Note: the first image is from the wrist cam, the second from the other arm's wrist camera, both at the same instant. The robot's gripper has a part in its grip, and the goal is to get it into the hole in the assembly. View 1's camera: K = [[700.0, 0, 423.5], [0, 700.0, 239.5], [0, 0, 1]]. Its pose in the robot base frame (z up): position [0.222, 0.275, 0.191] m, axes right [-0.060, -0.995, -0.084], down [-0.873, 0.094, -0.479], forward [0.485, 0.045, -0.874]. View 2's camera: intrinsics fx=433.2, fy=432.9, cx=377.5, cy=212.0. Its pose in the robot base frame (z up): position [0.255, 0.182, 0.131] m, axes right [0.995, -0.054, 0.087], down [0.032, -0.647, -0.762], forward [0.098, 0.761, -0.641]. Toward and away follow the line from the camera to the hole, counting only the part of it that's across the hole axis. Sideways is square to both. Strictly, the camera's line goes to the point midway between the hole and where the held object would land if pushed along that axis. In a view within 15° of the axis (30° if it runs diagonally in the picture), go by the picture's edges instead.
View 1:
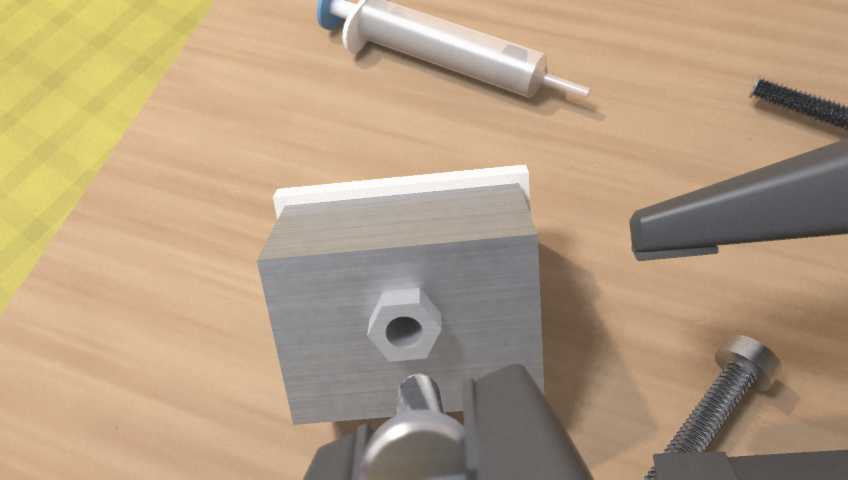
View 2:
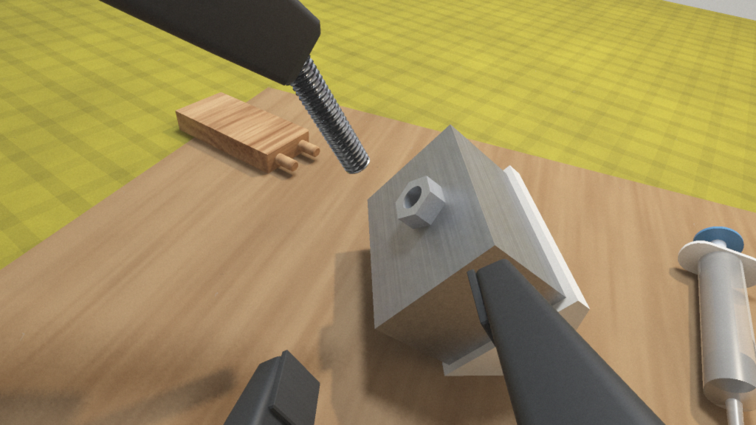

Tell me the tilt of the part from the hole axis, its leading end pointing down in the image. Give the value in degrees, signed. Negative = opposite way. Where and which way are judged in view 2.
19

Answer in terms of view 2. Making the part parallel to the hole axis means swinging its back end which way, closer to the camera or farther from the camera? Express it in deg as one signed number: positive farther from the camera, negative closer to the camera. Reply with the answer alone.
14

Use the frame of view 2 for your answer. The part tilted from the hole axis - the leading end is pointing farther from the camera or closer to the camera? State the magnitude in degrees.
Farther, 14°

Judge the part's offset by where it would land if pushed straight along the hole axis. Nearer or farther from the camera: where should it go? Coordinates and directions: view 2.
farther
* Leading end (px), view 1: (418, 393)
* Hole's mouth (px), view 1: (404, 332)
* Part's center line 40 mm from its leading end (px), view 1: (421, 461)
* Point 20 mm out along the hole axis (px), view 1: (401, 387)
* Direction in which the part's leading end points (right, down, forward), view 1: [-0.02, 0.00, 1.00]
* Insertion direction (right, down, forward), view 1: [0.00, -0.40, 0.91]
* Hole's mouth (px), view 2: (412, 197)
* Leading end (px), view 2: (358, 165)
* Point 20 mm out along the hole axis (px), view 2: (364, 162)
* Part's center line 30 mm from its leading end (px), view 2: (303, 75)
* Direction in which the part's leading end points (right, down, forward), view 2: [0.41, 0.64, 0.65]
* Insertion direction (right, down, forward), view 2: [0.74, 0.49, 0.47]
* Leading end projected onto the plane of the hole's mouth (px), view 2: (413, 204)
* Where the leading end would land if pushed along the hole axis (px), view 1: (419, 331)
